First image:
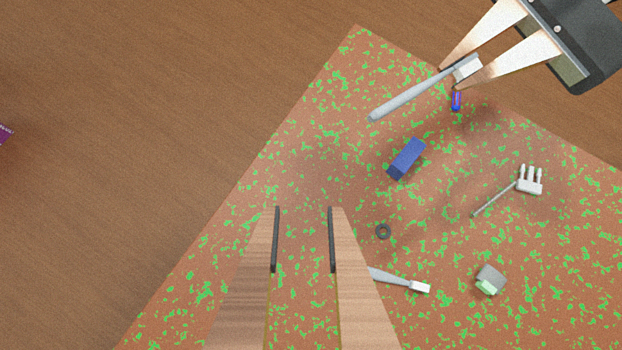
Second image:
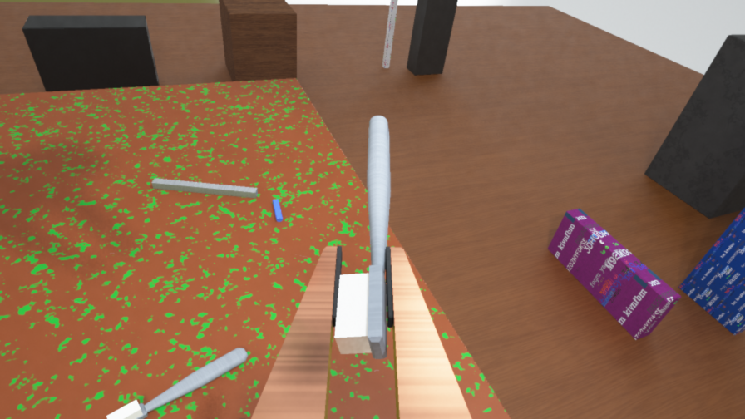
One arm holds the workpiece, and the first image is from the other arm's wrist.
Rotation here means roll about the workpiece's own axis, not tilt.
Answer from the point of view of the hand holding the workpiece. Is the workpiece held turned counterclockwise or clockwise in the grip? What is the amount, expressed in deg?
Counterclockwise, 9°
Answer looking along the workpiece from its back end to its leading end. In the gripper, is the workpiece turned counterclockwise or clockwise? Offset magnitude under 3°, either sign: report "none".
Counterclockwise
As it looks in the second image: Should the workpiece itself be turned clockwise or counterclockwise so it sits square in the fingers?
Clockwise
